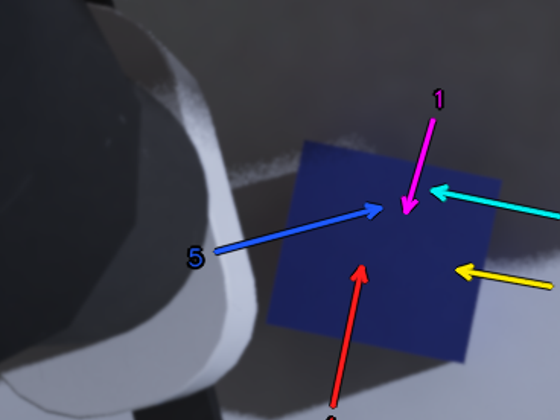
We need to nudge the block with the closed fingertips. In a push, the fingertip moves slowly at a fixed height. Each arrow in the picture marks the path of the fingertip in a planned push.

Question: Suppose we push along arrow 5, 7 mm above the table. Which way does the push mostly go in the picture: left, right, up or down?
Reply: right

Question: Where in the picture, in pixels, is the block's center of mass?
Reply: (388, 256)

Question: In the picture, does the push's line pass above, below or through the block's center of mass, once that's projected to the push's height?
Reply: Above it

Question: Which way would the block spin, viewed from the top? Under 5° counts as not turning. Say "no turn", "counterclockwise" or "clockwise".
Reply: clockwise
